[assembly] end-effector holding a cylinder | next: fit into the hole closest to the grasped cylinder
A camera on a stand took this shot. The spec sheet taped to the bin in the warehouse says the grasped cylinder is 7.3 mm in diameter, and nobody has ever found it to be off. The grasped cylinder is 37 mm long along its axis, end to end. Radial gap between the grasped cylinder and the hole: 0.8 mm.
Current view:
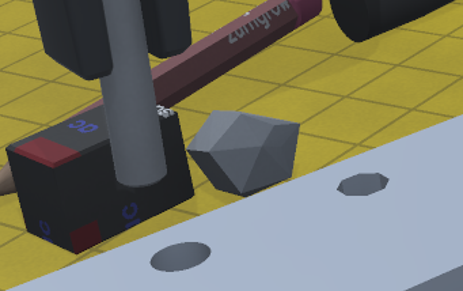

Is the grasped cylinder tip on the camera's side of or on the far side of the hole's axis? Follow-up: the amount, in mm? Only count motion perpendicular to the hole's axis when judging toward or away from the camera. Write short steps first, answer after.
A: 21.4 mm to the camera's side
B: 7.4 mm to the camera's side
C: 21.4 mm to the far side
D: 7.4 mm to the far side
Tip at [142, 178], hole at [180, 256]
Gap along the axis ≈ 10.1 mm
Pushed straight in, it lands at [156, 239]
Its miss has a component of 22.4 px away from the camera
Scale that way ≈ 3.02 px/mm
Offset = 22.4 / 3.02 = 7.4 mm
Answer: D
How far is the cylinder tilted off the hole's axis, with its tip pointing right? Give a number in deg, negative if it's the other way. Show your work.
Tip at [142, 178]
20 mm back along its center line: [121, 51]
If it were straight, that would be at [114, 52]
The difference has a component of 7.3 px right
At about 7.26 px/mm, that's 7.3 / 7.26 = 1.0 mm
Its top leans asin(1.0 / 20) = 3° that way, so its tip points left
Answer: -3
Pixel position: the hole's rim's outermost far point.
[177, 243]
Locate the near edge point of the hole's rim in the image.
[183, 270]
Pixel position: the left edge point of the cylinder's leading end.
[121, 181]
